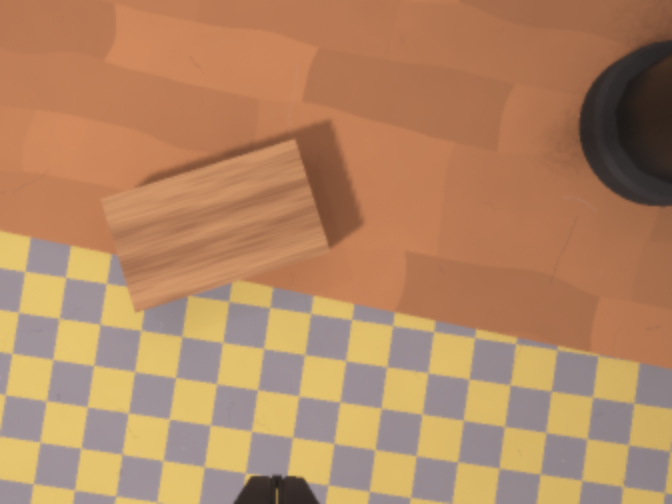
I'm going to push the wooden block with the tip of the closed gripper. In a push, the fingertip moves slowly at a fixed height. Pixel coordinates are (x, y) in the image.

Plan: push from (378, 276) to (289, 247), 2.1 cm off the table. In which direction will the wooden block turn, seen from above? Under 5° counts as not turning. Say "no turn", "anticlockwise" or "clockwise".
anticlockwise
